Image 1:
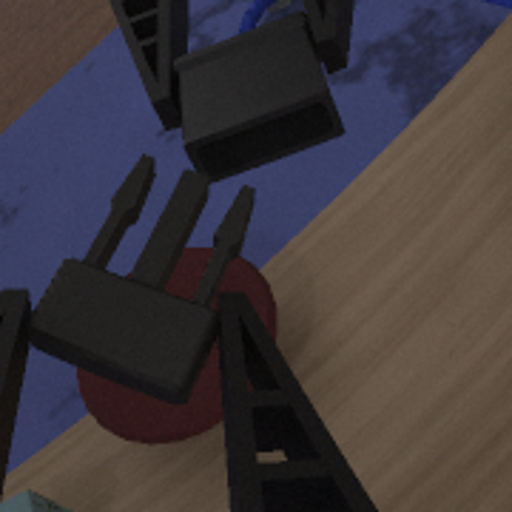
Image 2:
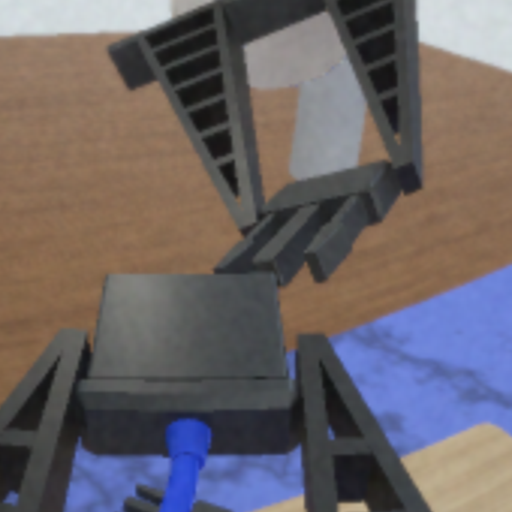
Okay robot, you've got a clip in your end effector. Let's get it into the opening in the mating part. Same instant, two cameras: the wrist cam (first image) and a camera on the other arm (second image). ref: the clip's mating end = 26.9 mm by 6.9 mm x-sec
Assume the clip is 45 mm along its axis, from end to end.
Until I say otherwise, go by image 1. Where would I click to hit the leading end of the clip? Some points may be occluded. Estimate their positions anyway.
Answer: x=197, y=180
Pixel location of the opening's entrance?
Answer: x=265, y=140
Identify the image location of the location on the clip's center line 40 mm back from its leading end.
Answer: x=113, y=349
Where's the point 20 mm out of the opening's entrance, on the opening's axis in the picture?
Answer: x=278, y=202
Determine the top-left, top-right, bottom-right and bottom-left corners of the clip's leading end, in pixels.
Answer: x=142, y=153, x=255, y=188, x=253, y=207, x=144, y=173
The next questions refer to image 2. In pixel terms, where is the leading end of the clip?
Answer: x=267, y=275
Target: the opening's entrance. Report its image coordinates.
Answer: x=191, y=299
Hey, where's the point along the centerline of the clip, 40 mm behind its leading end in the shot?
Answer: x=336, y=196
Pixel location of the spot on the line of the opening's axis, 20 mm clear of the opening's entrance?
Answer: x=192, y=242
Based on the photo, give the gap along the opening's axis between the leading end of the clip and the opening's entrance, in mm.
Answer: 6 mm
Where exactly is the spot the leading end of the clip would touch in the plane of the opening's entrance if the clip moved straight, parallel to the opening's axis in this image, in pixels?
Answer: x=269, y=294
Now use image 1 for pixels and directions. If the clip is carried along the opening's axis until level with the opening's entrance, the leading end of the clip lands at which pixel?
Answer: x=196, y=161
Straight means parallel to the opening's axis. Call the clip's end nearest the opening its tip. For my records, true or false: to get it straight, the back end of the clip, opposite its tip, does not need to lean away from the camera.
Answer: True
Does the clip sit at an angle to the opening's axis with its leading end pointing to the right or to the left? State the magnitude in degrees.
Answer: right, 26 degrees
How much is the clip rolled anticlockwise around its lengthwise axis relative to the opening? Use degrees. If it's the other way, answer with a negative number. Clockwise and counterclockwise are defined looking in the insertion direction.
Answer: -25
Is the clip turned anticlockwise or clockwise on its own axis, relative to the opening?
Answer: clockwise
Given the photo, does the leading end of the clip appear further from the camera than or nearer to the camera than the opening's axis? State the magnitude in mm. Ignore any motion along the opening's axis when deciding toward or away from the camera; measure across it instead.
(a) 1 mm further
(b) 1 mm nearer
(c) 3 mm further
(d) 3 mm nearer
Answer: c
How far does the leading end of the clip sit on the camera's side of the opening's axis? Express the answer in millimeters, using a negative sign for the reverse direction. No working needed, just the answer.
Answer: -3
